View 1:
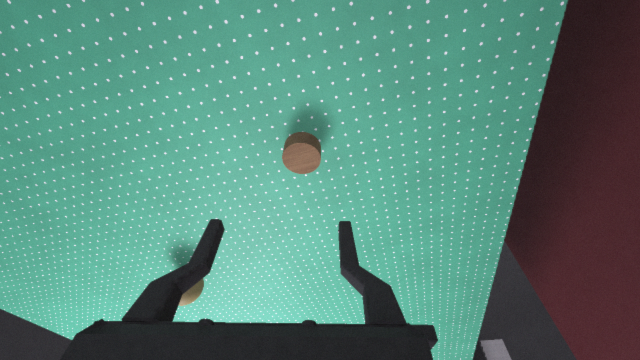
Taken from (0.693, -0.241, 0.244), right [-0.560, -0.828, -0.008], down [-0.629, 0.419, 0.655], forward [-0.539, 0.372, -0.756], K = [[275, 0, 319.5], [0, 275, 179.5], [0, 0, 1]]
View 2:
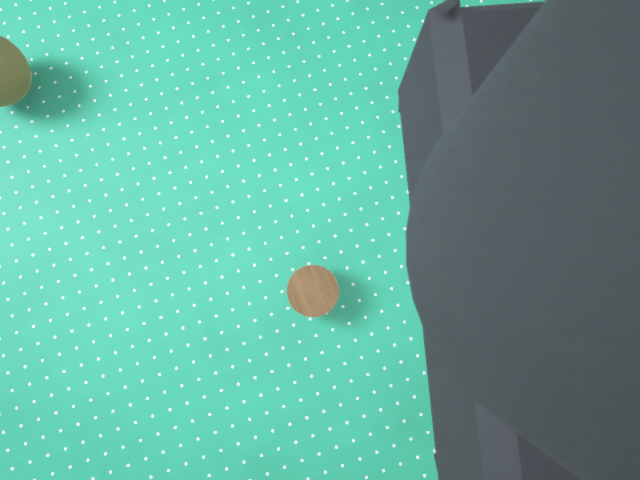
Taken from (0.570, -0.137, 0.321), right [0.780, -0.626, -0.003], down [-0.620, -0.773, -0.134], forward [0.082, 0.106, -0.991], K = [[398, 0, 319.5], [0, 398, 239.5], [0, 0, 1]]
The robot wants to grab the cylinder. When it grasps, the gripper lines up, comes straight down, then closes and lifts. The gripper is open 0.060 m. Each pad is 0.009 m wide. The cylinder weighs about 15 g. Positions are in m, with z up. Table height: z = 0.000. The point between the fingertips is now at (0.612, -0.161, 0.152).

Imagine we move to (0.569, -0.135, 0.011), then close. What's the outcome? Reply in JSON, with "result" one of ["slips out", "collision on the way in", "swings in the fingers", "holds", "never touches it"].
{"result": "holds"}

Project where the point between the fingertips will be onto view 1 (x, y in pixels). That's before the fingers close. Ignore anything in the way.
(303, 150)

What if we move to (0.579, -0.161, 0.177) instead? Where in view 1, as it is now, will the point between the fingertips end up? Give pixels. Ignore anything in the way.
(315, 297)

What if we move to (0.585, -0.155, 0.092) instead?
(306, 185)

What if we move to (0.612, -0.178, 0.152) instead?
(308, 213)

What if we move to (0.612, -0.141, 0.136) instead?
(258, 216)

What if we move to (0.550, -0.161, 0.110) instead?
(339, 227)

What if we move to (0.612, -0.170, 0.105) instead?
(299, 163)

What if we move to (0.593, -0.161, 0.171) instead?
(301, 276)
